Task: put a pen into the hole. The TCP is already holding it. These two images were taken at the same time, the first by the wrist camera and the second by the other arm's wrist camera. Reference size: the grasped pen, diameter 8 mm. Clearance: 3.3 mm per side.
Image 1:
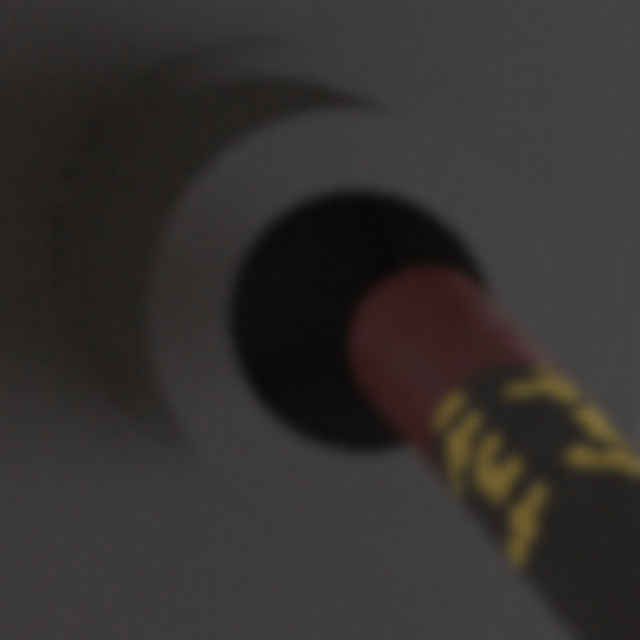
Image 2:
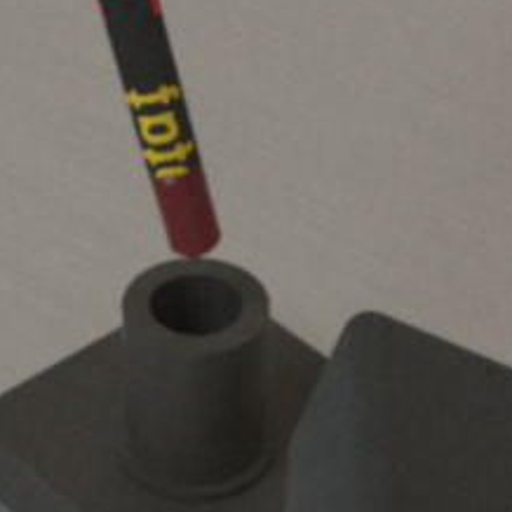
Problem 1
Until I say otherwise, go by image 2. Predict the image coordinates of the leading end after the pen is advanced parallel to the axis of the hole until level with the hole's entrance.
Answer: [196, 309]
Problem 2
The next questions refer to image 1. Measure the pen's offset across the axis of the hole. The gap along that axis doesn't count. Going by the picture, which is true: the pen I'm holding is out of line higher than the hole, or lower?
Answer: higher
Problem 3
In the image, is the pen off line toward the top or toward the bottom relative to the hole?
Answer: Toward the top
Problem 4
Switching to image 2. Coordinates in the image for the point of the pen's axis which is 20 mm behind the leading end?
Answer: [165, 131]
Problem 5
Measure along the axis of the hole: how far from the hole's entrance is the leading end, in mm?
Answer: 12.6 mm
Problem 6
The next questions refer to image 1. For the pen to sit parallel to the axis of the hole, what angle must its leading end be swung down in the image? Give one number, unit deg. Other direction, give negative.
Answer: +13
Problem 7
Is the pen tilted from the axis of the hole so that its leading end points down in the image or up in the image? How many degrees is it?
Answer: Up, 13°
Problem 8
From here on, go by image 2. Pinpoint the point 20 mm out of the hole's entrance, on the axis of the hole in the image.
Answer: [196, 201]
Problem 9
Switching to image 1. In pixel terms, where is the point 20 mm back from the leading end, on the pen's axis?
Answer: [546, 477]
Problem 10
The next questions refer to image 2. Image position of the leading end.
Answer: [196, 245]
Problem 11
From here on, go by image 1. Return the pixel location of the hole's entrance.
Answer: [362, 322]
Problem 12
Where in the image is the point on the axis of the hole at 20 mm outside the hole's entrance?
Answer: [433, 371]
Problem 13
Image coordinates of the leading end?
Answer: [419, 335]
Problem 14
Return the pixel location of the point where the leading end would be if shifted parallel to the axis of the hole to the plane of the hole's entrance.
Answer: [375, 307]
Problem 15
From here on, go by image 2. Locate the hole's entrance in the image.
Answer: [196, 304]
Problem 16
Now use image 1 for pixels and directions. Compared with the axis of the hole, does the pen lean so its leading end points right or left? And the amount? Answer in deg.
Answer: Left, 6°
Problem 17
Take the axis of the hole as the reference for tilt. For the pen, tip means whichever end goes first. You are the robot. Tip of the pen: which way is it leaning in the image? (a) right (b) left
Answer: b
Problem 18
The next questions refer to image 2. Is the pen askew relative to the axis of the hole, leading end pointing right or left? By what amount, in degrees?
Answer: Right, 13°
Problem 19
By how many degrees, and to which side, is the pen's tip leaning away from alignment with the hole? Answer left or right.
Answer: 13 degrees, right
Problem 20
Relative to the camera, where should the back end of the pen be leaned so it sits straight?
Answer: Toward the camera
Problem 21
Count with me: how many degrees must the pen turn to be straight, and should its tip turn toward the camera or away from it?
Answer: 5 degrees, away from the camera.
